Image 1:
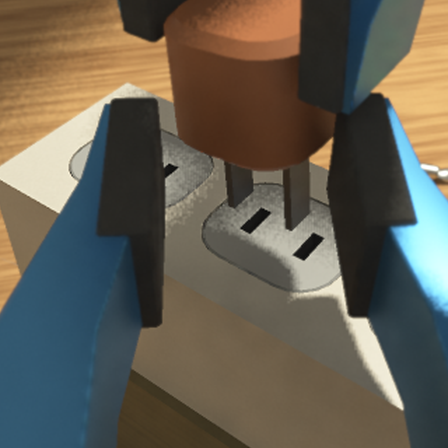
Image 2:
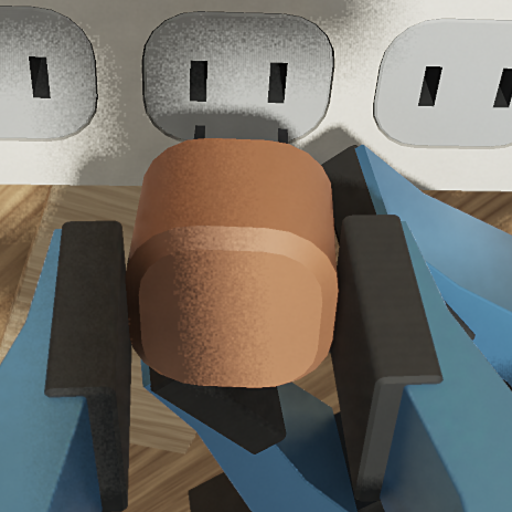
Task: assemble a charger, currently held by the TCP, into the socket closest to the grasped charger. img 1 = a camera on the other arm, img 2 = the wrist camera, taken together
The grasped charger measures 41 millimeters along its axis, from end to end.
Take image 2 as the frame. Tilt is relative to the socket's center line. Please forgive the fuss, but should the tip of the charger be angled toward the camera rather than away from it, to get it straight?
Yes
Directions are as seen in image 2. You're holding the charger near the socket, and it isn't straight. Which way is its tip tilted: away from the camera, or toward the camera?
away
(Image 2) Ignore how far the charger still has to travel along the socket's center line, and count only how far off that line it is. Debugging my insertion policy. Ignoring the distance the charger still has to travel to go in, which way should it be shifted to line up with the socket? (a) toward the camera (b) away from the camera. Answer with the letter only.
a
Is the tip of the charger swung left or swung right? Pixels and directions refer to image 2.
It's swung right.
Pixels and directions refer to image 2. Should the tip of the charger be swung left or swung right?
It should be swung left.
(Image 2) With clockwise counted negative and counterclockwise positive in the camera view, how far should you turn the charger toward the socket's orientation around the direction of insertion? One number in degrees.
-2°
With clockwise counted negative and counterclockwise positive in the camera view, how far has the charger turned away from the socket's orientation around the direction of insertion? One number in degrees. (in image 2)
+2°
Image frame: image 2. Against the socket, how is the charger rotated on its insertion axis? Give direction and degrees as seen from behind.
Anticlockwise 2°
